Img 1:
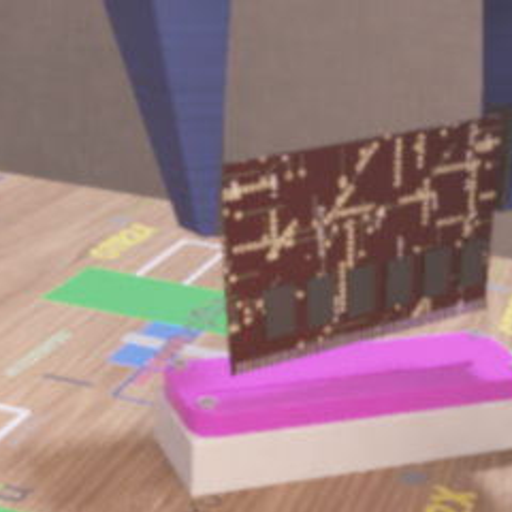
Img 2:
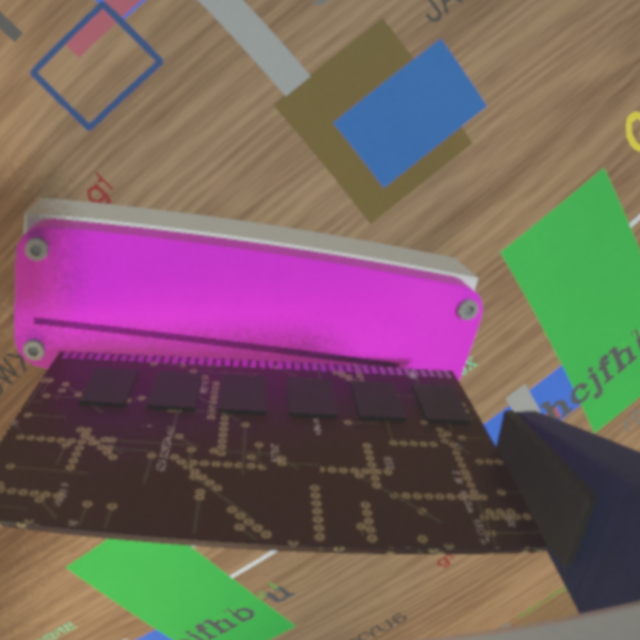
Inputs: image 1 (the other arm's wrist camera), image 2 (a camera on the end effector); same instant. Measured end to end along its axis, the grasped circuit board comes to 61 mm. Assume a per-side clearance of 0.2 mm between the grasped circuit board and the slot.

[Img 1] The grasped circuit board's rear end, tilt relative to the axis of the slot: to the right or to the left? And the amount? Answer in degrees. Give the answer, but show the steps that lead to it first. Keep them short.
Leading end at (365, 340)
50 mm back along its center line: (367, 179)
If it were straight, that would be at (383, 178)
The difference has a component of 16.1 px to the left
At about 3.49 px/mm, that's 16.1 / 3.49 = 4.6 mm
Its rear end leans asin(4.6 / 50) = 5° that way, so its leading end points to the right
Final answer: left, 5°

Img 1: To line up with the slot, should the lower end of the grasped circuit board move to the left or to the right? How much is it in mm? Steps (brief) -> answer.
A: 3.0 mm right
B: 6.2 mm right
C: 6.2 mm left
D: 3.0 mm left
Leading end at (365, 340), slot at (341, 377)
Gap along the axis ≈ 11.3 mm
Pushed straight in, it lands at (361, 373)
Its miss has a component of 19.5 px to the right
Scale that way ≈ 3.17 px/mm
Offset = 19.5 / 3.17 = 6.2 mm
Final answer: C

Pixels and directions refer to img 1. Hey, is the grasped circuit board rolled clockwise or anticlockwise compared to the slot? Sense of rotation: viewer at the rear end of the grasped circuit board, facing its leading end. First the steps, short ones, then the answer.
Across its leading end, its midline runs from (237, 375) to (478, 309)
Matched to the slot, that would run from (230, 367) to (488, 315)
So it's rolled about 7° anticlockwise
Final answer: anticlockwise

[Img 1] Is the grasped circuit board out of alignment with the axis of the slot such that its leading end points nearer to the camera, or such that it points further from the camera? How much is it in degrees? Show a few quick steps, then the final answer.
If it were straight, the grasped circuit board would be seen about 67° from end-on
It's seen about 65° from end-on
Its rear end leans 67 - 65 = 2° nearer to the camera, so its leading end points further from the camera
Final answer: further, 2°

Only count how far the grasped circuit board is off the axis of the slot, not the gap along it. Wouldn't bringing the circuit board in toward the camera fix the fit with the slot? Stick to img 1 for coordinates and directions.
Yes

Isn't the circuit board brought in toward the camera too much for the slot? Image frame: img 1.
No

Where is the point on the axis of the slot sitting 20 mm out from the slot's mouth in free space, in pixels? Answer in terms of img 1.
(347, 317)

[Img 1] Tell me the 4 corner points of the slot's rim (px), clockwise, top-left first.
(202, 392), (463, 362), (466, 365), (205, 394)

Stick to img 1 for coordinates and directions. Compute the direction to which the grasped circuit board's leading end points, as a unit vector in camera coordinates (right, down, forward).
[0.02, 0.83, 0.55]

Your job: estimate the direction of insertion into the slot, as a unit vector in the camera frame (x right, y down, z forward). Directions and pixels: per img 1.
[-0.08, 0.84, 0.53]

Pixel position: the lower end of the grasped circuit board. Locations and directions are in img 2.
(257, 362)

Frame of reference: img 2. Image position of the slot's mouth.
(221, 342)

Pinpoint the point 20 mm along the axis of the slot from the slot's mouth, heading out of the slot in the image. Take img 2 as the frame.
(225, 382)

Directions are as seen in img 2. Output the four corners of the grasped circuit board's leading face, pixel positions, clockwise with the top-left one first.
(69, 350), (443, 369), (442, 375), (70, 356)

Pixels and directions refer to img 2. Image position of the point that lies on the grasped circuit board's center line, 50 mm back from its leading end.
(254, 498)

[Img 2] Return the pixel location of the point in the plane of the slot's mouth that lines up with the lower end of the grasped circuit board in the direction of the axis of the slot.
(253, 341)

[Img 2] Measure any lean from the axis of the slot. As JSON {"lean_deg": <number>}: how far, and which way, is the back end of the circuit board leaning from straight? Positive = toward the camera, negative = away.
{"lean_deg": 2}

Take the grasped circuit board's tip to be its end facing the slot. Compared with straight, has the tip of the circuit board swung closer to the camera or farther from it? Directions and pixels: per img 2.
farther

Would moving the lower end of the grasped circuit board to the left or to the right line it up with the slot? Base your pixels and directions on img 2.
left

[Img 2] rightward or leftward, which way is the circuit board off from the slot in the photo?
rightward
